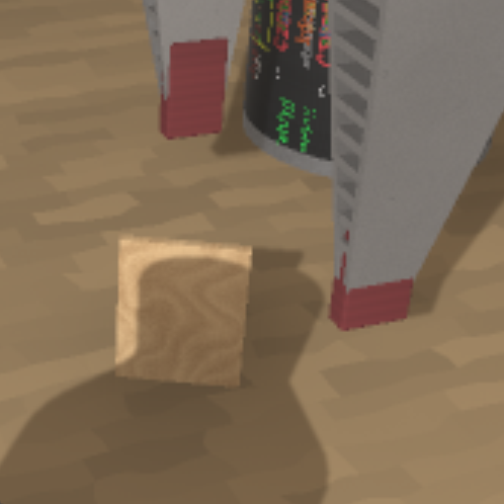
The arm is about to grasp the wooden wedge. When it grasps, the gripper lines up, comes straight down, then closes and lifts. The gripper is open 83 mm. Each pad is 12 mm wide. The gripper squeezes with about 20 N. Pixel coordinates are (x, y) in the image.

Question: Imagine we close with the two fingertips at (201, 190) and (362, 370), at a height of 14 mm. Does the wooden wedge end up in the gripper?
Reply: No
